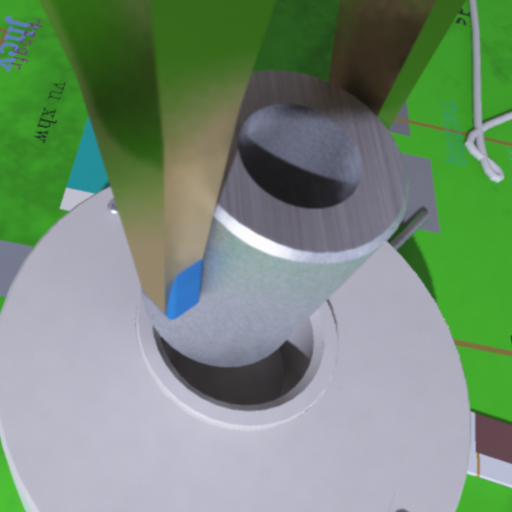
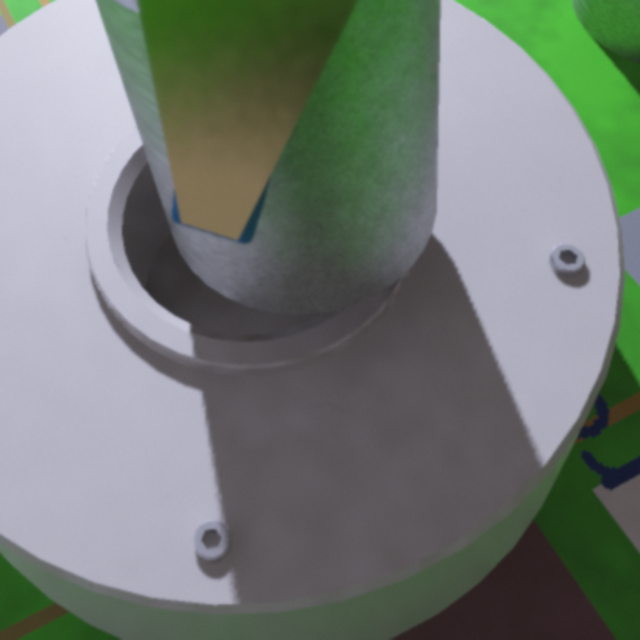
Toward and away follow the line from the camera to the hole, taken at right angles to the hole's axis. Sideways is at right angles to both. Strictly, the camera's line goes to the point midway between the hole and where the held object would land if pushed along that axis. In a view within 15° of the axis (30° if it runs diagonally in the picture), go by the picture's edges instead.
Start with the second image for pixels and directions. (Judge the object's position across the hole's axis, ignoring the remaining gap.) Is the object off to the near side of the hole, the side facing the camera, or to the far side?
near
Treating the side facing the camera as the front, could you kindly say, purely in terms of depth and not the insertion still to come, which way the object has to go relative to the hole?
Toward the back
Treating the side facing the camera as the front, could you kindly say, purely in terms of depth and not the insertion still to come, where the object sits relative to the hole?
In front of it
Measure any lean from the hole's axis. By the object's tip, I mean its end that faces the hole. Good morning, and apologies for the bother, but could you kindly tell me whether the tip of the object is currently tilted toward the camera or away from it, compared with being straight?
Toward
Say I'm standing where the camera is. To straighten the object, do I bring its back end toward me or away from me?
Toward
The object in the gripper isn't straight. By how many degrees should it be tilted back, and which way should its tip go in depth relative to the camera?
3°, tip away from the camera
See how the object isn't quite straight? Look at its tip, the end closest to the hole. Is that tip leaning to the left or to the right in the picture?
Right
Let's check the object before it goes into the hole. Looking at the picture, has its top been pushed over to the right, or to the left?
Left
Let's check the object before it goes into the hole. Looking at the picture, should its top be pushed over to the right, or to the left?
Right
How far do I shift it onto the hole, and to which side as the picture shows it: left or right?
8.1 mm to the left
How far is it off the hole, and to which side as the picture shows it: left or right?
8.1 mm to the right
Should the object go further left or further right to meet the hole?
left
